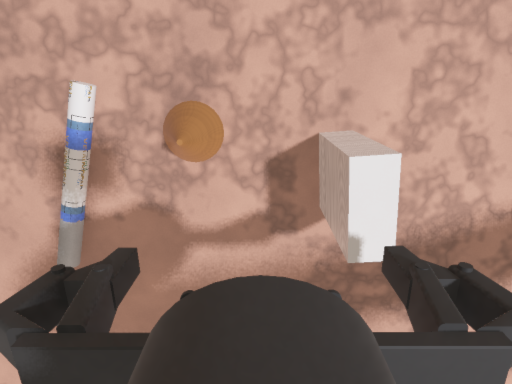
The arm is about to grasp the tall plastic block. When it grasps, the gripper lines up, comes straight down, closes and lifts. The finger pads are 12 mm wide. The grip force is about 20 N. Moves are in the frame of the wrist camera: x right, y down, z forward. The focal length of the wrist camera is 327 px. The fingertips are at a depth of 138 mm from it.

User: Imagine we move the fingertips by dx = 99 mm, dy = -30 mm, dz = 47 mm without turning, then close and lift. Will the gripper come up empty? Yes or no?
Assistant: Yes
